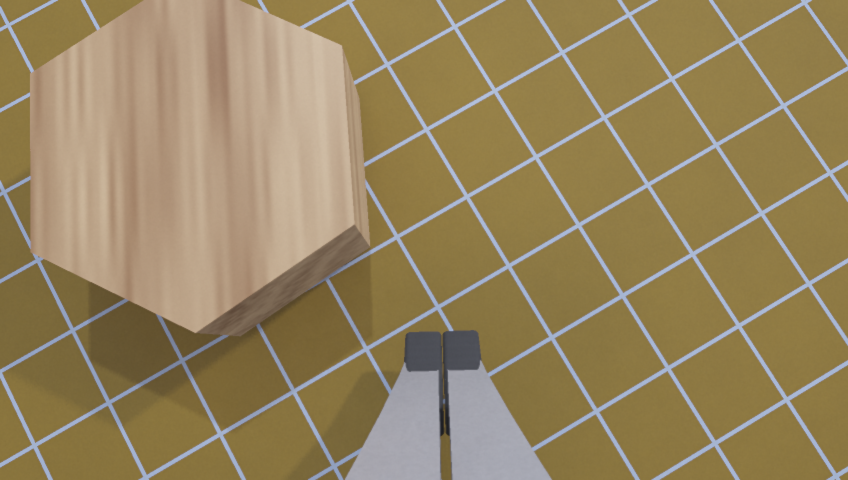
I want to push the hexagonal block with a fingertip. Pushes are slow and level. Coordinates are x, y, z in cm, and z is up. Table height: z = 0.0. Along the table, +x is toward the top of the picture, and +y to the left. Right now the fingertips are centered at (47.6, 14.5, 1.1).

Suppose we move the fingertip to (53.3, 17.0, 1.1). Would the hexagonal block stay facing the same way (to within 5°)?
No.
